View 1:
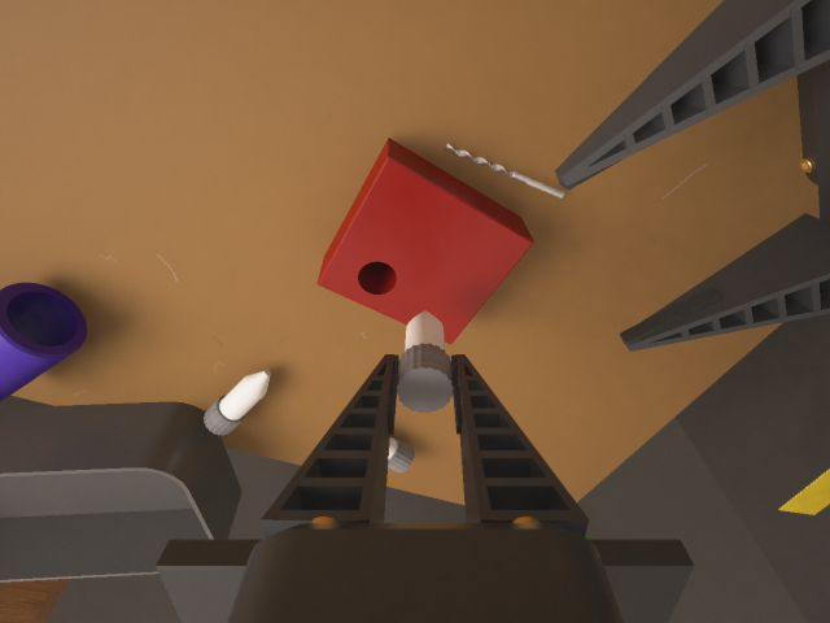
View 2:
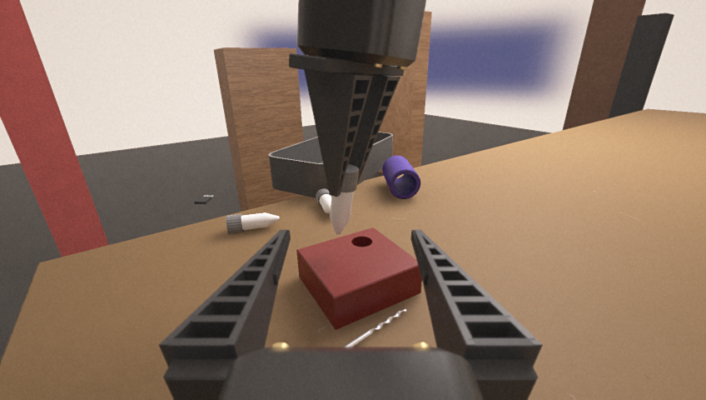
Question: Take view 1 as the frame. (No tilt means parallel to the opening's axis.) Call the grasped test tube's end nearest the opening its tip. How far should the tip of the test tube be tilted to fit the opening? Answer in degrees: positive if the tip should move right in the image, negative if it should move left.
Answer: -3°

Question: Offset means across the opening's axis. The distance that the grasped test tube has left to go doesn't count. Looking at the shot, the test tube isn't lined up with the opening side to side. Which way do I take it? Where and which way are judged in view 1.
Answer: Left

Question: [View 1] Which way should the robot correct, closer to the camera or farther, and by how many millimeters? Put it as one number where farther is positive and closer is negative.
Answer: -8.7 mm

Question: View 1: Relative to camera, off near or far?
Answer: Far

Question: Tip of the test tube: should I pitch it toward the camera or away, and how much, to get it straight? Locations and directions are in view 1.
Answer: Toward, 7°
